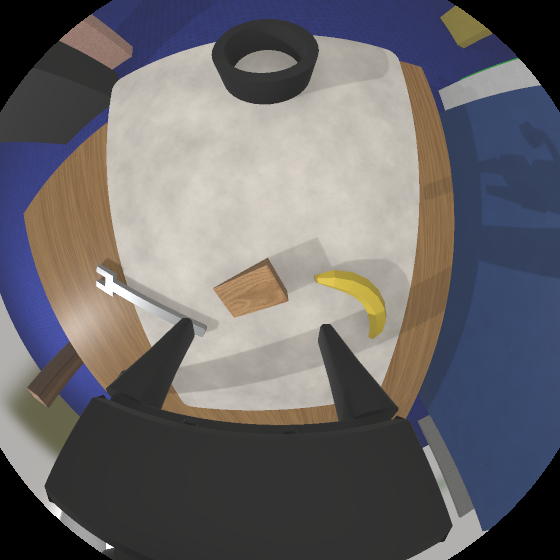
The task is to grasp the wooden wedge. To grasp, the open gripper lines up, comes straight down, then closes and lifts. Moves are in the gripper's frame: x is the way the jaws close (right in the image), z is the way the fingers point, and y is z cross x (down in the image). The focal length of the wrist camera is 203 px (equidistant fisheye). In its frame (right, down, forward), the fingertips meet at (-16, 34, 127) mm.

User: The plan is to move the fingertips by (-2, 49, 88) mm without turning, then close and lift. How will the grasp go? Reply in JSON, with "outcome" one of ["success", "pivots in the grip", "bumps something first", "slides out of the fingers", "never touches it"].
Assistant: {"outcome": "never touches it"}

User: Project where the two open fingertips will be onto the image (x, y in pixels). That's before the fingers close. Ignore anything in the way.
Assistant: (224, 318) and (297, 321)

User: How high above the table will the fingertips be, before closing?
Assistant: 20 mm
